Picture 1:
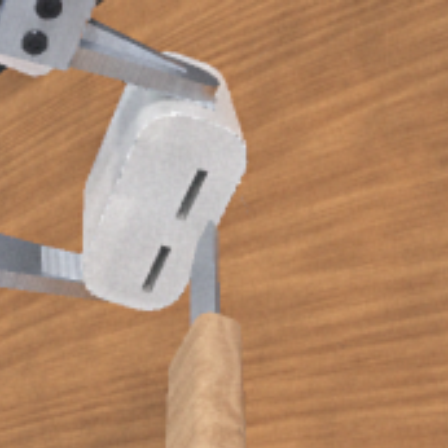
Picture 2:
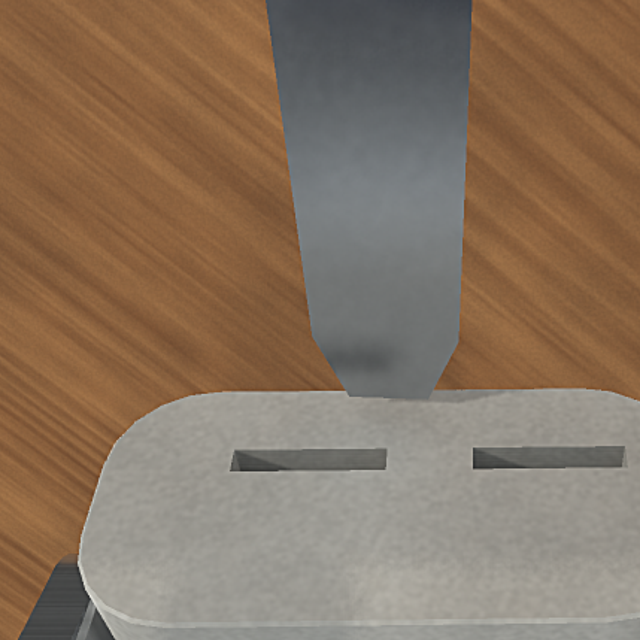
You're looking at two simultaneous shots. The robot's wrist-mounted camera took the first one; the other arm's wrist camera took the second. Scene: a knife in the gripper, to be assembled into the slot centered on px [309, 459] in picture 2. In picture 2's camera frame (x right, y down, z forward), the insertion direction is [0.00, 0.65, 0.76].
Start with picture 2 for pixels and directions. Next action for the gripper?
Tilt the knife's back end 2° left and 5° to the far side, pivoting on its tip. Shift the knife 8 mm left and 4 mm to the near side. Then push it straight in.

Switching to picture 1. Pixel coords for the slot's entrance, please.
(191, 195)

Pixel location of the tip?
(204, 231)

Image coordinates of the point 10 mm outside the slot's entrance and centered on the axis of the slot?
(194, 217)

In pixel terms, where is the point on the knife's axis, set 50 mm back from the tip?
(204, 376)

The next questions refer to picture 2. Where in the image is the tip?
(389, 395)

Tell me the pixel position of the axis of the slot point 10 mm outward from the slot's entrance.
(291, 379)

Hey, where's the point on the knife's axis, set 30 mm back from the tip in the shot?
(374, 101)

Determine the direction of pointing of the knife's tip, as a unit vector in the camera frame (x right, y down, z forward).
[-0.06, 0.59, 0.81]

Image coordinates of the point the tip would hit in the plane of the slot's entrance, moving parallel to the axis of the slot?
(390, 409)

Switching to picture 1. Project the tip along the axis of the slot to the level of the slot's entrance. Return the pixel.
(203, 227)
